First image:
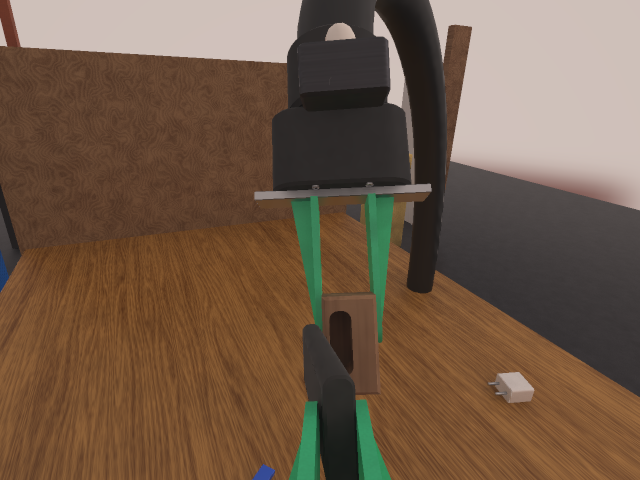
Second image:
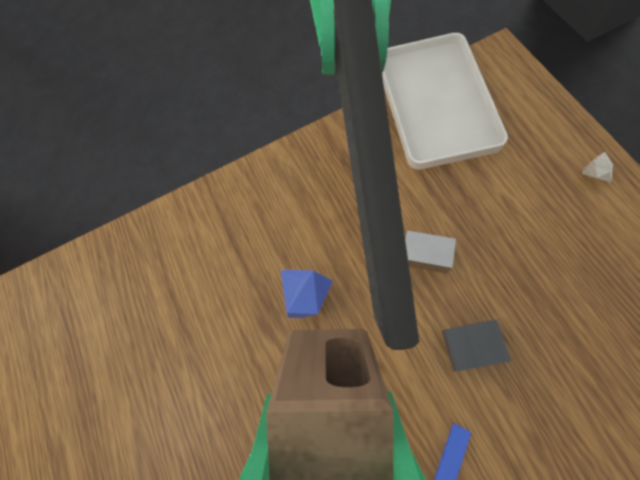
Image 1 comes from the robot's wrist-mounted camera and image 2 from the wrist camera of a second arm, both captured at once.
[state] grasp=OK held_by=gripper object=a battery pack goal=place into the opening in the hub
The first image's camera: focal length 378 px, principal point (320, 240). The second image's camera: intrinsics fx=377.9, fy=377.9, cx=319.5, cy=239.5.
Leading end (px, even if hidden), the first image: (312, 355)
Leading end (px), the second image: (394, 329)
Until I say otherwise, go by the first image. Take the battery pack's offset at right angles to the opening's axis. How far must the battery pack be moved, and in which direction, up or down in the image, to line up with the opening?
5 mm up
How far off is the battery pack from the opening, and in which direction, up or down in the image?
5 mm down
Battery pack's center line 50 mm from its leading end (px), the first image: (322, 383)
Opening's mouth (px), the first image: (341, 343)
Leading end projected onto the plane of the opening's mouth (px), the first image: (312, 351)
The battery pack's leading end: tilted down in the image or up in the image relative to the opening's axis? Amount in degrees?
0 deg
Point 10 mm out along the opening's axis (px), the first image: (341, 347)
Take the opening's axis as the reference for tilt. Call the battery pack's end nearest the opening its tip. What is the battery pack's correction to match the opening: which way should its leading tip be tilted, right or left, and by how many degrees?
Right, 8 degrees
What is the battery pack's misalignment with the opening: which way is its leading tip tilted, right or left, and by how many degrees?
Left, 8 degrees
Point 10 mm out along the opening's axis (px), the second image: (344, 328)
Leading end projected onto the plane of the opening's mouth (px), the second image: (394, 352)
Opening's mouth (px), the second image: (345, 358)
